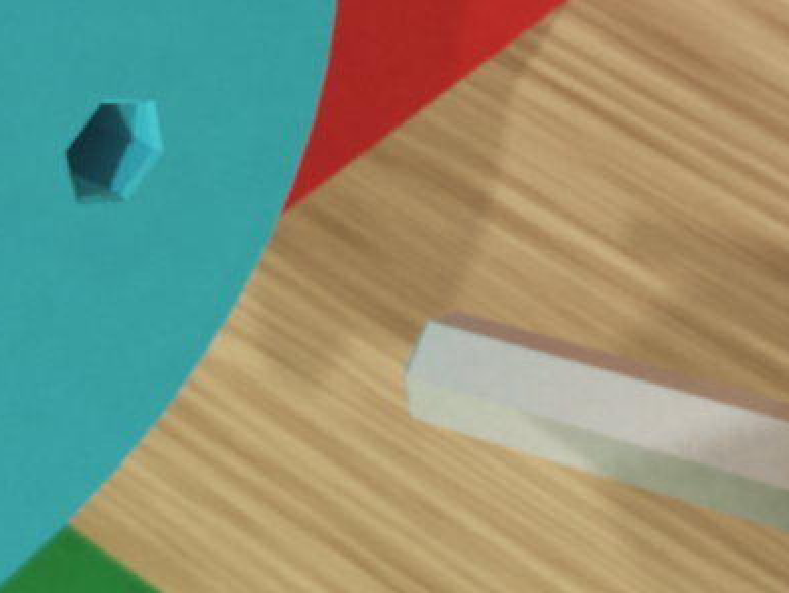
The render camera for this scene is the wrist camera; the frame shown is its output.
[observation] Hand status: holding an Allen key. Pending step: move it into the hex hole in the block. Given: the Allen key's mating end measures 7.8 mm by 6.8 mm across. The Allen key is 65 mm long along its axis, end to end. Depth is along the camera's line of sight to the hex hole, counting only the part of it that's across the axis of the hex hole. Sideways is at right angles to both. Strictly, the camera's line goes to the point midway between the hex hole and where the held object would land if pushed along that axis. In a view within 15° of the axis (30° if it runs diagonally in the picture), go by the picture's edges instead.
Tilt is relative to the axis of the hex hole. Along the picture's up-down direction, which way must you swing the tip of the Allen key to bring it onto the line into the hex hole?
Upward

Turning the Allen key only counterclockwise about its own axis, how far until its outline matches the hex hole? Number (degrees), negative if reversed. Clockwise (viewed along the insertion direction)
-1

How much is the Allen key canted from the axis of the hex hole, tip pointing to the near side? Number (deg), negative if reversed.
2
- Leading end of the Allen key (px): (428, 361)
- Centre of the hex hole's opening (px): (115, 151)
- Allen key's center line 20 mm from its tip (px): (700, 440)
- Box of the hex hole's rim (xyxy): [71, 104, 156, 198]
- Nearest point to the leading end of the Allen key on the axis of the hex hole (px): (449, 290)
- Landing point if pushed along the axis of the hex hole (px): (98, 215)
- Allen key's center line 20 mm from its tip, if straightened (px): (686, 475)
